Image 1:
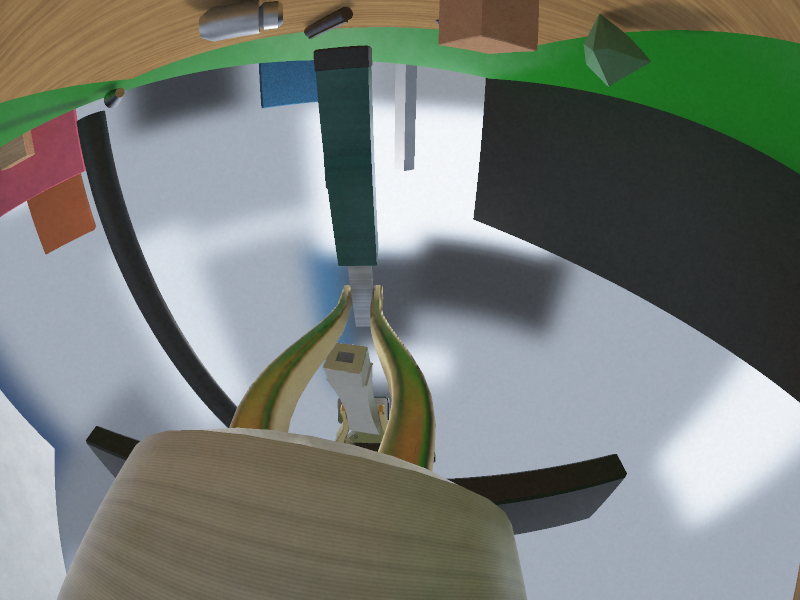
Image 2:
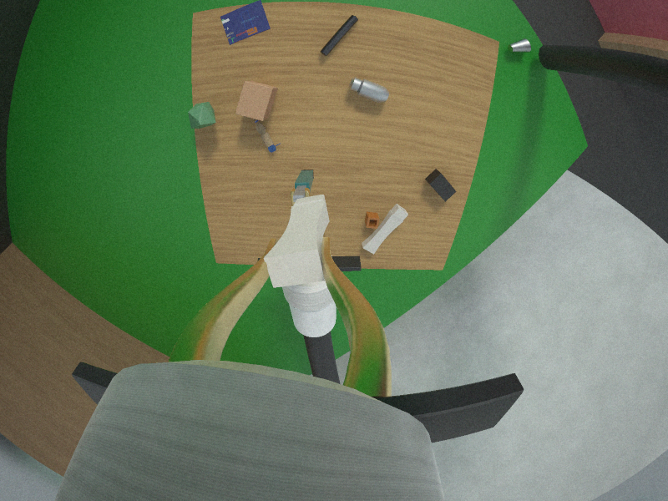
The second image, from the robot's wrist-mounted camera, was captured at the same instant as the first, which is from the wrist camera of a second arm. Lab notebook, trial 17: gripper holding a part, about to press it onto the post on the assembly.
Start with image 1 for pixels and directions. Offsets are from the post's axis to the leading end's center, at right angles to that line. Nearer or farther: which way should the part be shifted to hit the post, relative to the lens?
Nearer

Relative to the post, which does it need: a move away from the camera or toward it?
toward

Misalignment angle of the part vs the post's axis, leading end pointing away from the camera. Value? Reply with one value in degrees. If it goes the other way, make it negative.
-1

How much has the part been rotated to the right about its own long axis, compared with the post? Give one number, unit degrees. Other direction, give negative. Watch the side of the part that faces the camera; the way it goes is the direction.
-9

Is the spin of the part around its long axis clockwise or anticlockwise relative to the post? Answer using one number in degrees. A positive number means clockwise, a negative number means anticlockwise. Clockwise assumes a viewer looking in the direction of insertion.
-9

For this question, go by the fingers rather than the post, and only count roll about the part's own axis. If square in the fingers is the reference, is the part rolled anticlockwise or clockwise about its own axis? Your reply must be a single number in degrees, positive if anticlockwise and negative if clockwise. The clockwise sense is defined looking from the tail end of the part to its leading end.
+9

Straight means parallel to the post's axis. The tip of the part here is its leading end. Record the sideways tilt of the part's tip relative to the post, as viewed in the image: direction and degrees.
Left, 2°

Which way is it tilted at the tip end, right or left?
left
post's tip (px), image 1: (366, 322)
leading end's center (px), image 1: (345, 357)
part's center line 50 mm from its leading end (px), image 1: (358, 401)
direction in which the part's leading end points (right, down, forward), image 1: [-0.03, -0.70, -0.71]
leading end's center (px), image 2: (312, 207)
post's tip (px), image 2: (298, 198)
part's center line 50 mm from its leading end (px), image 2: (304, 235)
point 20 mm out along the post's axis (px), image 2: (295, 206)
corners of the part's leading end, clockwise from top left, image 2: (295, 199), (323, 193), (328, 216), (301, 221)
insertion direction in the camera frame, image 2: [-0.02, -0.46, 0.89]
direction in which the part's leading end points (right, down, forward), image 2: [0.01, -0.44, 0.90]
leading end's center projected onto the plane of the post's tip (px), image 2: (314, 197)
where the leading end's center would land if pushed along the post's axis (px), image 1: (337, 320)

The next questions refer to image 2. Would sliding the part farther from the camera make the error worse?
No

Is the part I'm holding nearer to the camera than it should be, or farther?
It's nearer than it should be.
